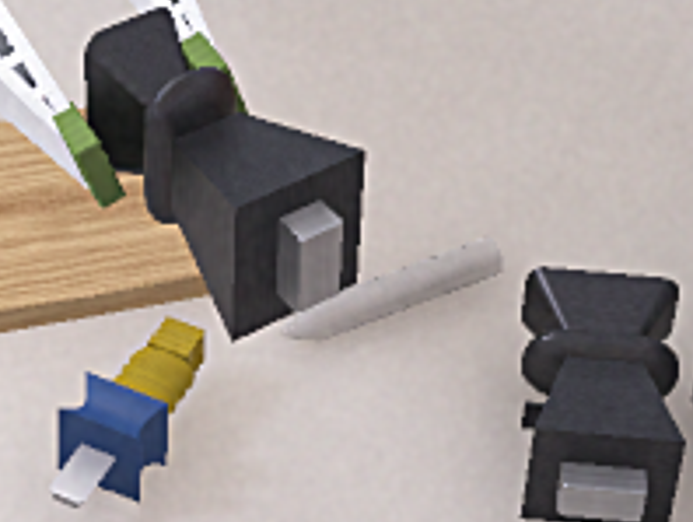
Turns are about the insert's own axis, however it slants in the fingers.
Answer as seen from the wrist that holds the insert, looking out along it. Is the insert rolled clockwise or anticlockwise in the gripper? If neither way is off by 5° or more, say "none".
anticlockwise
